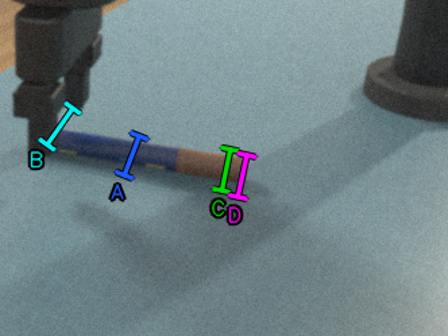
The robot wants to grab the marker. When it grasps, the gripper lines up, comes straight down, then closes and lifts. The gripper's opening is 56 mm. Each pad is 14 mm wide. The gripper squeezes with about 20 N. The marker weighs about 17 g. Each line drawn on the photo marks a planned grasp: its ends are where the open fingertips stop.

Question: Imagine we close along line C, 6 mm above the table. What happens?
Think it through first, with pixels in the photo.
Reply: Open fingertips: [221, 190] and [230, 149]
Way in: clear.
The fingers overlap it by 10 mm from their tips.
Width at the pads: 15 mm
Once gripped, the pads press on it head-on.
Weight: about 17 g
Center of mass: [134, 152], 61 mm horizontally from the middle of where it's gripped
The pads can hold that.
Answer: It's held firmly, and lifts cleanly.
